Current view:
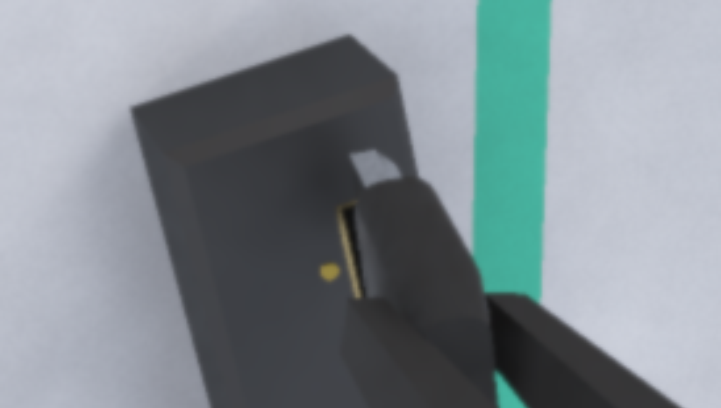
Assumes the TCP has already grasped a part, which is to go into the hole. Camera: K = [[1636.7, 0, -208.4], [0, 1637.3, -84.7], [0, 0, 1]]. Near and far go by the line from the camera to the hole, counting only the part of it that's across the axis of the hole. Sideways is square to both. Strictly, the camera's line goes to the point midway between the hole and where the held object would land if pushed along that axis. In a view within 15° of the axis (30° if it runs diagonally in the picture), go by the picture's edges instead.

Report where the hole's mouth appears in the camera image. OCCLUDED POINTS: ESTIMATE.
(372, 255)
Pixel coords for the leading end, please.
(377, 204)
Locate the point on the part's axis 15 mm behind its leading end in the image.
(417, 284)
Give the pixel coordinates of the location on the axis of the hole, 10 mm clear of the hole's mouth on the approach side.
(413, 301)
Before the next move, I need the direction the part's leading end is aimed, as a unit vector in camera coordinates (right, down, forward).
[0.07, -0.37, 0.92]
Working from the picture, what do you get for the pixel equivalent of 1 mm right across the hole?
8.9
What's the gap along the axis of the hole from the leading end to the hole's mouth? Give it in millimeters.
4.7 mm
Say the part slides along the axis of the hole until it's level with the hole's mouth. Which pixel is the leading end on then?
(359, 185)
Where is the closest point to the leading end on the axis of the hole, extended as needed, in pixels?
(391, 276)
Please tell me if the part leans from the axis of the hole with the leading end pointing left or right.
right
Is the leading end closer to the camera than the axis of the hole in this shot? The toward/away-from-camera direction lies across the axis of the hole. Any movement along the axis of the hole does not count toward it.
yes
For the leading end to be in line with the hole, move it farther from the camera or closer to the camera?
farther
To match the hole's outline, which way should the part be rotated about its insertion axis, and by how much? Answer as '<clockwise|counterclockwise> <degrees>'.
counterclockwise 4
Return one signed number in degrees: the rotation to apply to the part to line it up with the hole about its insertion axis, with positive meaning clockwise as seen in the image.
-4
